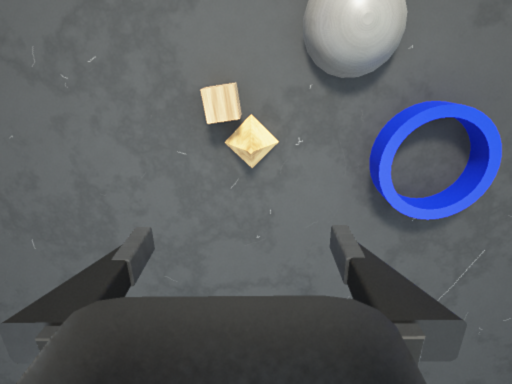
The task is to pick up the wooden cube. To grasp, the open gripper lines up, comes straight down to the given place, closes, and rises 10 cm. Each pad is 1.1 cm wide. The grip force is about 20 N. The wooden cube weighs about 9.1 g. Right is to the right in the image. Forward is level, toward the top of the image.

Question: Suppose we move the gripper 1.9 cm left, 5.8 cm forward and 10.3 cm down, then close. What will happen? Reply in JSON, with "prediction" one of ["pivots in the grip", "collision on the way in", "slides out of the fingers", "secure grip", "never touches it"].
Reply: {"prediction": "secure grip"}

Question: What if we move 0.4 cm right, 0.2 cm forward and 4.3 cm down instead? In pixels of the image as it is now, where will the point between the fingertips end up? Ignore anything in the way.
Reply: (251, 201)

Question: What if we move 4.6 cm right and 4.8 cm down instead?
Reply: (313, 201)
